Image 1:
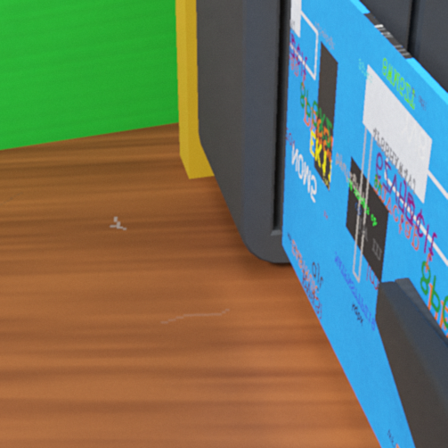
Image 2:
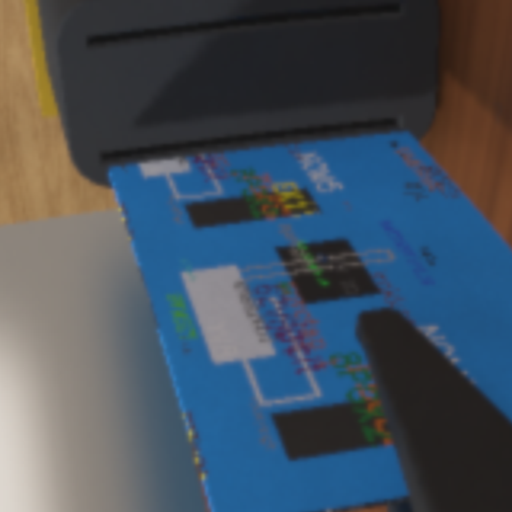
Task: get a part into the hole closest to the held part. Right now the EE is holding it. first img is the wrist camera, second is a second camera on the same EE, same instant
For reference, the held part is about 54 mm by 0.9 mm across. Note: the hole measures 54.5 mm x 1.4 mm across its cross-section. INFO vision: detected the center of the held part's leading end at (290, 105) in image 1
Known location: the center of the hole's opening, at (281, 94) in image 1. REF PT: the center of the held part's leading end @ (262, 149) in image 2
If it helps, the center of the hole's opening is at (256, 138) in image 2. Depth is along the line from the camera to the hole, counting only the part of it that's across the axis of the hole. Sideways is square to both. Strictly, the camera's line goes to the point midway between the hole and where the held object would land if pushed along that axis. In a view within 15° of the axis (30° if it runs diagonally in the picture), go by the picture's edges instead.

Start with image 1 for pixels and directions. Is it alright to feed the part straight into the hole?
Yes. It's lined up and straight, so push it straight in.
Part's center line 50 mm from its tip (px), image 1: (391, 265)
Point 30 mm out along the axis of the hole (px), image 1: (333, 175)
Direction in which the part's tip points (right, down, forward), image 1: [-0.03, -0.59, 0.80]
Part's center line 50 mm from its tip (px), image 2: (358, 307)
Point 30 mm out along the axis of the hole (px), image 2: (305, 218)
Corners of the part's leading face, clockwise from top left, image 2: (115, 166), (400, 132), (400, 136), (116, 171)
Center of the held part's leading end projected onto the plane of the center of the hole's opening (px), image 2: (254, 137)
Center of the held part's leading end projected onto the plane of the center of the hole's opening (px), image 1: (282, 93)
